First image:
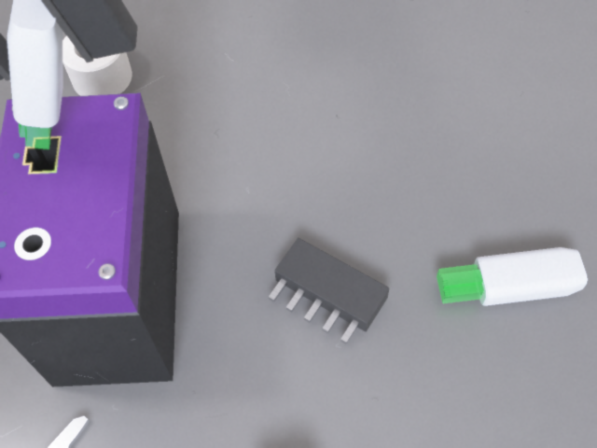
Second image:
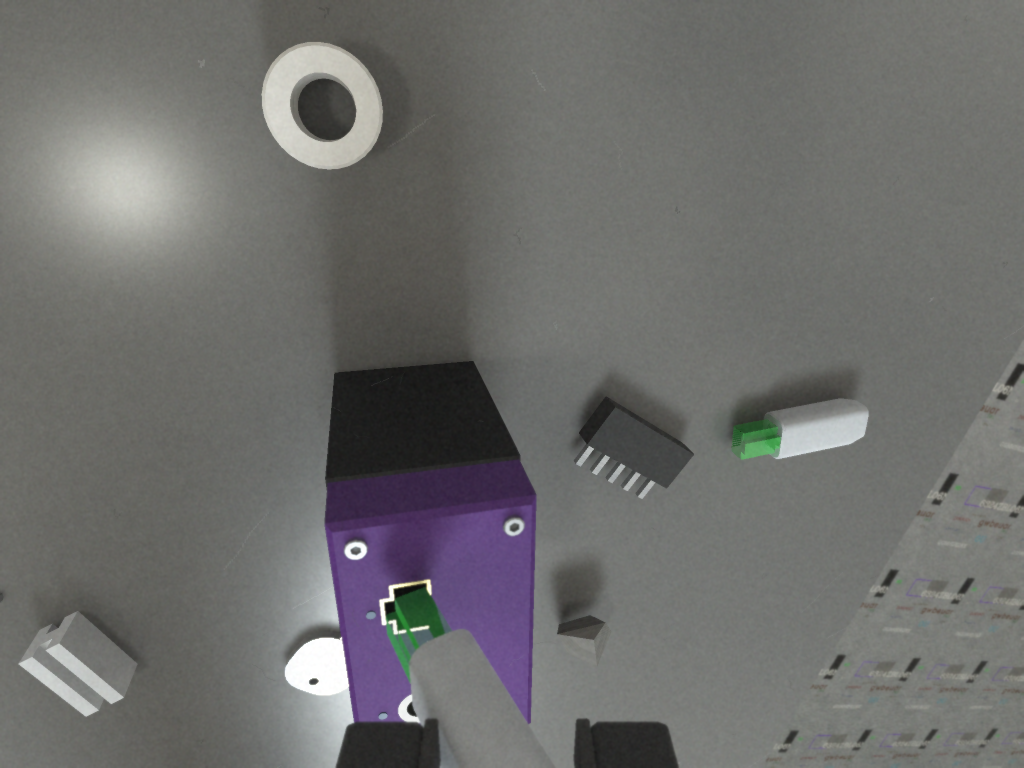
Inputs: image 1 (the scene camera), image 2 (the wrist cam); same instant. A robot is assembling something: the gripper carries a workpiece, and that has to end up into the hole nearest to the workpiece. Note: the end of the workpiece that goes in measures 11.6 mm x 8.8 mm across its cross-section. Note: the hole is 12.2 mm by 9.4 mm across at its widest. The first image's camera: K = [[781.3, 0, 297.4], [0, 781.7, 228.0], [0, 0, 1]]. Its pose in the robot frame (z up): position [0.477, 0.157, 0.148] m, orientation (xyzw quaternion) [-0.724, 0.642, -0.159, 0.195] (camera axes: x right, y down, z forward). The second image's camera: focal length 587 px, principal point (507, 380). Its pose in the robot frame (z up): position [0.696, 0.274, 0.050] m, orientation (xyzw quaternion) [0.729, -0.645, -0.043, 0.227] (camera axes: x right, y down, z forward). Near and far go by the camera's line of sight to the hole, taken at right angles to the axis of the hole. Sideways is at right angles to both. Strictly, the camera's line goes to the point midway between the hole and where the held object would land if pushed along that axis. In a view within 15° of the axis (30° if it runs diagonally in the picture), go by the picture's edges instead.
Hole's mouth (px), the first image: (45, 154)
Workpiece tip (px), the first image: (39, 132)
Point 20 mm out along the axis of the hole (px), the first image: (23, 114)
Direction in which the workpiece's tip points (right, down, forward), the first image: [-0.26, 0.47, 0.85]
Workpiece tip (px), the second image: (411, 613)
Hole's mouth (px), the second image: (411, 607)
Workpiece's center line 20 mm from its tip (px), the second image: (452, 690)
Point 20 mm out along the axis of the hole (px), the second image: (420, 686)
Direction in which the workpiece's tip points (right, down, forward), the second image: [-0.49, -0.36, 0.79]
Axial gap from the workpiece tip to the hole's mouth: 6 mm
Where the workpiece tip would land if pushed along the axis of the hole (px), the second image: (409, 592)
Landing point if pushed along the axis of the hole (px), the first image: (45, 144)

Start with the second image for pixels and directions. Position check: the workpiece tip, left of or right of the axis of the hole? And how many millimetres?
0 mm

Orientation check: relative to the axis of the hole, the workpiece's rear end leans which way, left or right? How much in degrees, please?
16° right

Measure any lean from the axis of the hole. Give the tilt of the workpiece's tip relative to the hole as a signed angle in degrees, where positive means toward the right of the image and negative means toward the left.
-16°

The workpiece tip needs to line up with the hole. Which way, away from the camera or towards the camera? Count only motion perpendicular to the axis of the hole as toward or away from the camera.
Away

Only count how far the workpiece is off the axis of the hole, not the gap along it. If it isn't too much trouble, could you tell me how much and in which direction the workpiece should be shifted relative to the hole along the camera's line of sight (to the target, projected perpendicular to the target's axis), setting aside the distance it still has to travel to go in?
4 mm away from the camera
